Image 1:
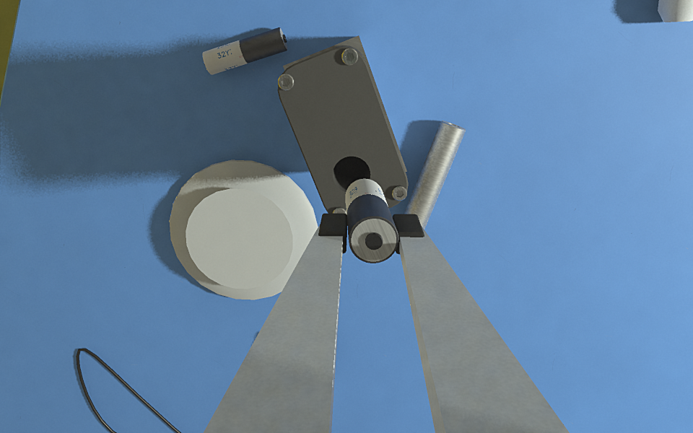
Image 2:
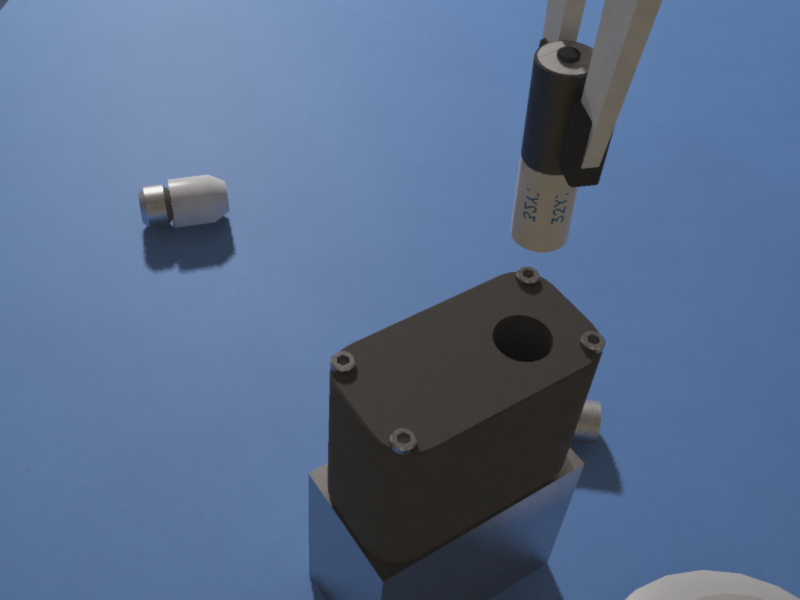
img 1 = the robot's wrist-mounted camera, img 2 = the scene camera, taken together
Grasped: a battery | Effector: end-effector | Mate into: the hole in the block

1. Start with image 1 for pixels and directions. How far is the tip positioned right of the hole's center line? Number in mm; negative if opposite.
5.0
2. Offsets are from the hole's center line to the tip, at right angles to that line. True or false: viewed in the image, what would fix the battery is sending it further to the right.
False
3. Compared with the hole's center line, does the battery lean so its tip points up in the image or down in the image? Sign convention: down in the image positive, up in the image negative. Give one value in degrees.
2
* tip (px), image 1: (364, 197)
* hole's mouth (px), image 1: (351, 174)
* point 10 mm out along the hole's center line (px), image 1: (351, 180)
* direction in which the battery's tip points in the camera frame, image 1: [-0.02, -0.28, 0.96]
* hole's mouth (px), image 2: (523, 338)
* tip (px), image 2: (539, 233)
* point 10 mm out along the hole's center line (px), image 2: (529, 313)
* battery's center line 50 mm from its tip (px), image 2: (568, 57)
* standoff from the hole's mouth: 34.2 mm
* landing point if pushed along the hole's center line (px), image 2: (517, 324)
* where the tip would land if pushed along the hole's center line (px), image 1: (363, 175)
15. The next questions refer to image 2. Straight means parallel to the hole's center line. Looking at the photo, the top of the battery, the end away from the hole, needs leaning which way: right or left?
right
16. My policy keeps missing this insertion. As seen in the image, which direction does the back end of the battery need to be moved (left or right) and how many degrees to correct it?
Right, 3 degrees
